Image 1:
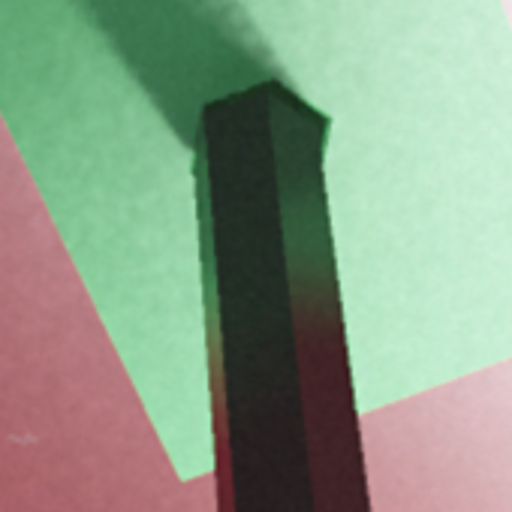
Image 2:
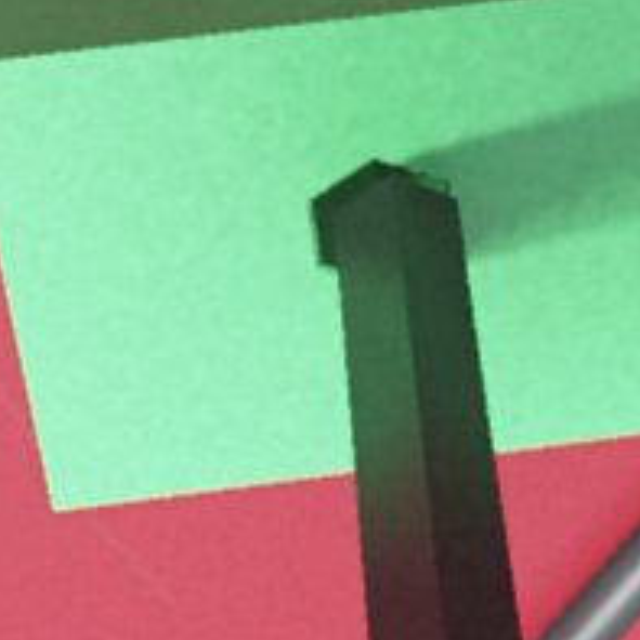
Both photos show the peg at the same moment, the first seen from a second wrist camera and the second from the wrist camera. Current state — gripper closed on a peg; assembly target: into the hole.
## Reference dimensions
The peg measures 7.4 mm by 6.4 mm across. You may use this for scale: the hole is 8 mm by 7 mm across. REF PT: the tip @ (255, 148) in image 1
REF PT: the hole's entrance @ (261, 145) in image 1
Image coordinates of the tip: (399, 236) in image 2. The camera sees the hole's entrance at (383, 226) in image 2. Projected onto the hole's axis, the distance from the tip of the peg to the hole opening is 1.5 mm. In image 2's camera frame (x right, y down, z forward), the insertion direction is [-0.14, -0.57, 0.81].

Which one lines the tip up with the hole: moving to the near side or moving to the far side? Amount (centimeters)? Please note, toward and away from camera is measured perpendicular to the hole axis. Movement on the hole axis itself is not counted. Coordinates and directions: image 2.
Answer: 0.0 cm

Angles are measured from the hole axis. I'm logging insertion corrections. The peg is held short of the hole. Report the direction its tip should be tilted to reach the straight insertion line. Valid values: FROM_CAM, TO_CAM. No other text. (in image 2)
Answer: TO_CAM

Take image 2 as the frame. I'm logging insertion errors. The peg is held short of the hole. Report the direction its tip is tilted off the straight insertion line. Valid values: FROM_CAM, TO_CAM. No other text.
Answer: FROM_CAM

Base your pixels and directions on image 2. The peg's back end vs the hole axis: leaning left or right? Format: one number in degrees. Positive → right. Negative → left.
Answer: 0

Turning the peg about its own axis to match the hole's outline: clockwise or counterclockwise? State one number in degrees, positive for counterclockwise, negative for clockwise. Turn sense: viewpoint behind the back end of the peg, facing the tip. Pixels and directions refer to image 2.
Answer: 0

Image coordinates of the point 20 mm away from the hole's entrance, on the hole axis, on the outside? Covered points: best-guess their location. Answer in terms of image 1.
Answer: (302, 335)

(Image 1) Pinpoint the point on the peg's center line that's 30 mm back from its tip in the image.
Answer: (289, 468)

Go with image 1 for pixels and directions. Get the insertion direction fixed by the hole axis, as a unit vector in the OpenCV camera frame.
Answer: [-0.19, -0.50, 0.84]

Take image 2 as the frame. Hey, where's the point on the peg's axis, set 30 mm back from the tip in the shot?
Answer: (438, 578)

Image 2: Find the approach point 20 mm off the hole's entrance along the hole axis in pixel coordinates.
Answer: (410, 457)

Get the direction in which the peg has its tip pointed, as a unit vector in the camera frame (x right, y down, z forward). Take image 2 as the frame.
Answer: [-0.14, -0.52, 0.84]

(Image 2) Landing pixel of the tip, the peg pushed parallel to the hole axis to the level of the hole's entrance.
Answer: (397, 220)

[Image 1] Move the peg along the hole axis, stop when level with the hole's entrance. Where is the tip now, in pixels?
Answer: (252, 135)
